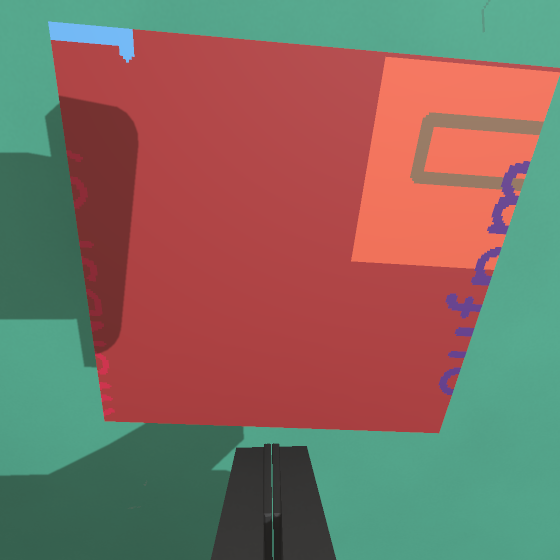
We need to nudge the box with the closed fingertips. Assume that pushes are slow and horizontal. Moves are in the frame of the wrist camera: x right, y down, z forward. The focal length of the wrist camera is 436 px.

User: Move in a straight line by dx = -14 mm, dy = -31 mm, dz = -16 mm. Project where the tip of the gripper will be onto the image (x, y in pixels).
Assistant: (199, 349)

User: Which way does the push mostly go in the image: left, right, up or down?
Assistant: up

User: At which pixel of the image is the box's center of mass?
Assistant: (286, 233)

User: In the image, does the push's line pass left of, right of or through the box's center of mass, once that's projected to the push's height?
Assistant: Left of it

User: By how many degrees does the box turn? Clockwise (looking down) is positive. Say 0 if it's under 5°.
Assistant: 15
